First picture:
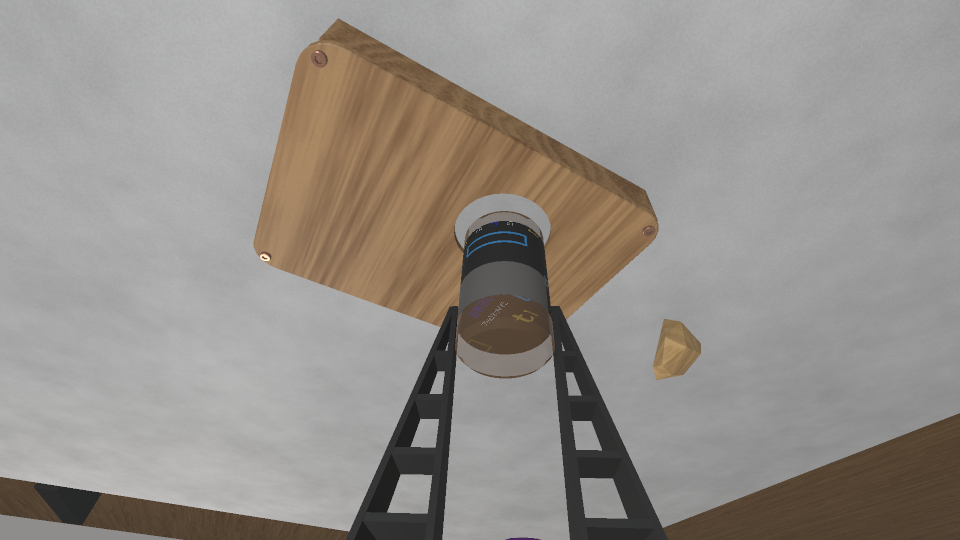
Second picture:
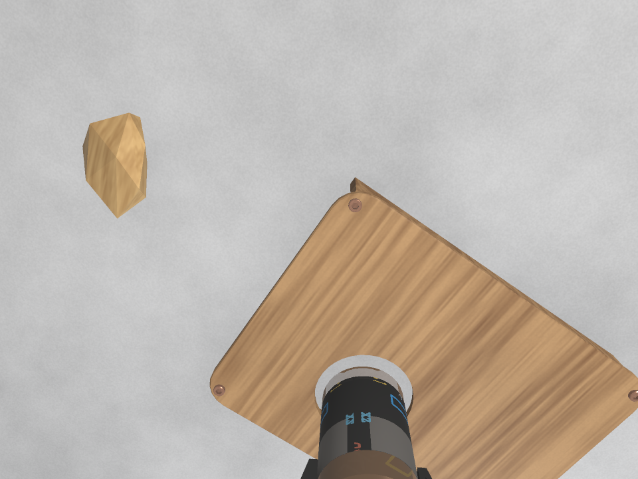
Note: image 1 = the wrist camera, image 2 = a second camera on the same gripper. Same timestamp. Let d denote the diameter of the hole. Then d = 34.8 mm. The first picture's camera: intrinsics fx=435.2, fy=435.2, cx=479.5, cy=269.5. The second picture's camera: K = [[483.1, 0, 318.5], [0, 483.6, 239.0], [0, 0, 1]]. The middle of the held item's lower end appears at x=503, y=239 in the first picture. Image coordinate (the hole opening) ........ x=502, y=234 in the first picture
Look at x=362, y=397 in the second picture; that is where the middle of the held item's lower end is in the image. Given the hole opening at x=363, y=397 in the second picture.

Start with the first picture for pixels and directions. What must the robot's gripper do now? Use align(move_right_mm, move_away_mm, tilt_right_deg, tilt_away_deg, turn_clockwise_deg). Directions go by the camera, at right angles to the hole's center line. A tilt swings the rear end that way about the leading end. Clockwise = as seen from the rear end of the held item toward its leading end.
align(-0.5, -1.2, 0, 0, 0)
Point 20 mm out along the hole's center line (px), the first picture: x=502, y=273
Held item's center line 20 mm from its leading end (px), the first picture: x=504, y=278
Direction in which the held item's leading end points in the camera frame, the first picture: [0.03, -0.70, 0.72]
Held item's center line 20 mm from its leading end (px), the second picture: x=364, y=438
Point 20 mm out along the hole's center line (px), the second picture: x=365, y=438
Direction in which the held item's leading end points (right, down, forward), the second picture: [0.05, -0.33, 0.94]
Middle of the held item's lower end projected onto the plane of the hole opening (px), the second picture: x=362, y=394
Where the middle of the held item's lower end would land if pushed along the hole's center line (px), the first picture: x=503, y=236
